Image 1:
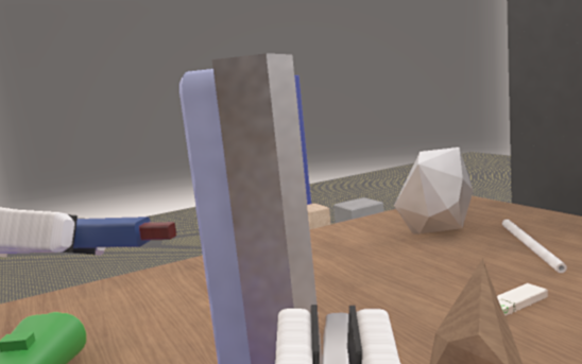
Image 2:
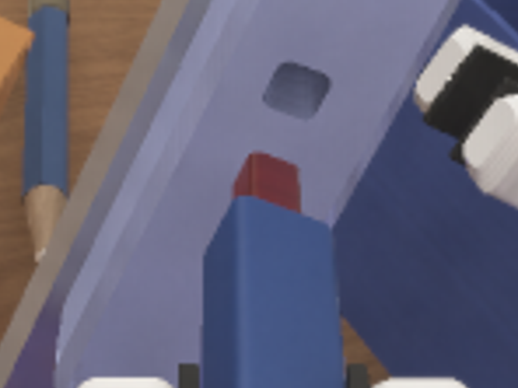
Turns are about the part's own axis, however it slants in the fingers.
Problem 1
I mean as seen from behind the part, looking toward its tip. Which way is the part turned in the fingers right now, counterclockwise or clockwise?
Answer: Clockwise
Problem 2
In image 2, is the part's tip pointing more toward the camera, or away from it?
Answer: Away
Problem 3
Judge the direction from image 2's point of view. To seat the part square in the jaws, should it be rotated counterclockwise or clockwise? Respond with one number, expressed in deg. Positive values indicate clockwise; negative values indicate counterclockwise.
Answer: -22
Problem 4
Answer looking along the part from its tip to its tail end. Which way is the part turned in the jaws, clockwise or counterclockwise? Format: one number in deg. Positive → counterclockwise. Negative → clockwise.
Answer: 22
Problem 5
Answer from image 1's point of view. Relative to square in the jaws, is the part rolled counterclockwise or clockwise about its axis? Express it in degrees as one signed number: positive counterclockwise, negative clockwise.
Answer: 22
